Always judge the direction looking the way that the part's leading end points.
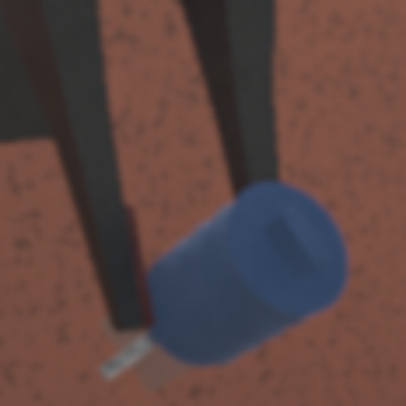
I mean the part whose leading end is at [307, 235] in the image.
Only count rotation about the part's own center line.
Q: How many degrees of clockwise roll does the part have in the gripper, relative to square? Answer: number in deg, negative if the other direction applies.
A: 27
